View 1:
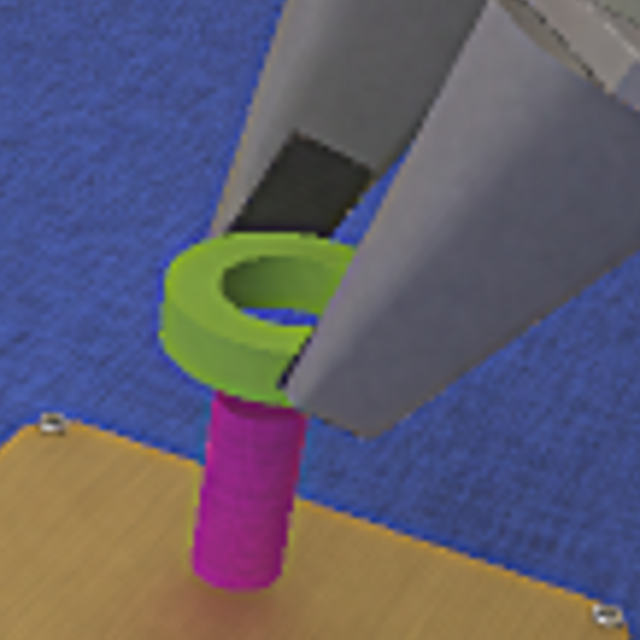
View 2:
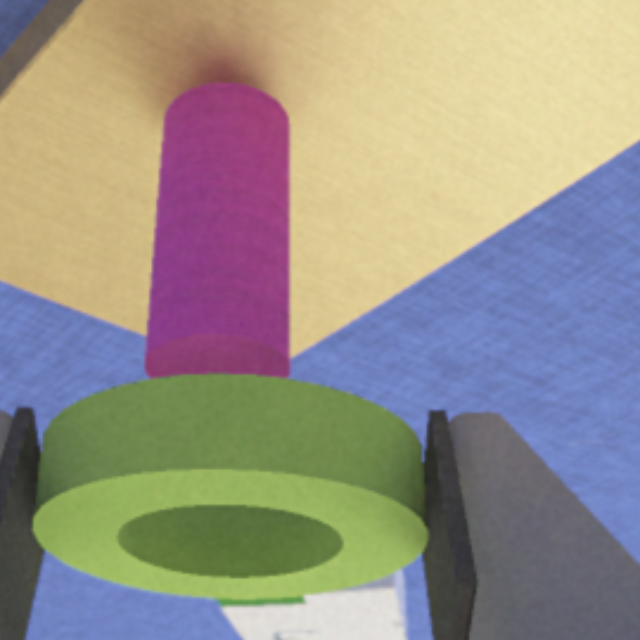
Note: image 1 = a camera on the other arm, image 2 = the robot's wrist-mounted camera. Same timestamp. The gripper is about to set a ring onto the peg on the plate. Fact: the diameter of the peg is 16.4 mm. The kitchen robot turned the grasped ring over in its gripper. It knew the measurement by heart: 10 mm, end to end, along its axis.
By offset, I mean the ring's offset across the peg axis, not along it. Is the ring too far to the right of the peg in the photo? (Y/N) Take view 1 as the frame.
Y
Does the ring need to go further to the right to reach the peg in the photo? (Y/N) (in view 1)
N
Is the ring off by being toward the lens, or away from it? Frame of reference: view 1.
Toward the lens, 1 mm.
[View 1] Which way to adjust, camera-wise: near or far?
Far.
